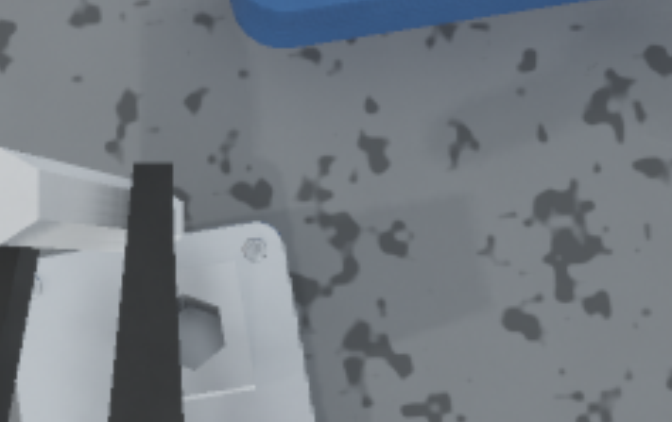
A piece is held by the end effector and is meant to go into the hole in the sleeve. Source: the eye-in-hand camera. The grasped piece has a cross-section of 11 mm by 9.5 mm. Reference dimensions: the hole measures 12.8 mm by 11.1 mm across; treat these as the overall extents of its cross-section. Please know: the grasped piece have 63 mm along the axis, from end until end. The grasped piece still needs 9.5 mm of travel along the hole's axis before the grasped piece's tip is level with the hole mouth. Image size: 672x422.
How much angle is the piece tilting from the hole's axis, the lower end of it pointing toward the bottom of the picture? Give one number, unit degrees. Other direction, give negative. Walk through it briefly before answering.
Lower end at (153, 219)
50 mm back along its center line: (40, 202)
If it were straight, that would be at (124, 156)
The difference has a component of 42.7 px toward the bottom of the picture
At about 8.12 px/mm, that's 42.7 / 8.12 = 5.3 mm
Its back end leans asin(5.3 / 50) = 6° that way, so its lower end points toward the top of the picture
So: -6
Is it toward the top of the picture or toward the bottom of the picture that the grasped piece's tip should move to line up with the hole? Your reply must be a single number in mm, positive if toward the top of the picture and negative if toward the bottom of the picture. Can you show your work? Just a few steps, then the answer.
Lower end at (153, 219), hole at (188, 331)
Gap along the axis ≈ 9.5 mm
Pushed straight in, it lands at (157, 228)
Its miss has a component of 103.5 px toward the top of the picture
Scale that way ≈ 6.08 px/mm
Offset = 103.5 / 6.08 = 17.0 mm
So: -17.0
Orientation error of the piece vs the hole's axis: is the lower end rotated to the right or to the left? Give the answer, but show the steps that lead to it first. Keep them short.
Lower end at (153, 219)
50 mm back along its center line: (40, 202)
If it were straight, that would be at (124, 156)
The difference has a component of 85.0 px to the left
At about 8.23 px/mm, that's 85.0 / 8.23 = 10.3 mm
Its back end leans asin(10.3 / 50) = 12° that way, so its lower end points to the right
So: right
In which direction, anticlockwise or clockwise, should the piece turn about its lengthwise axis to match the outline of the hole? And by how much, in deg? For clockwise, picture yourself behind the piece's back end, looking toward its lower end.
9° anticlockwise
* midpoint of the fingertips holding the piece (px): (88, 190)
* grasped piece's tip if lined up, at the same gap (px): (185, 327)
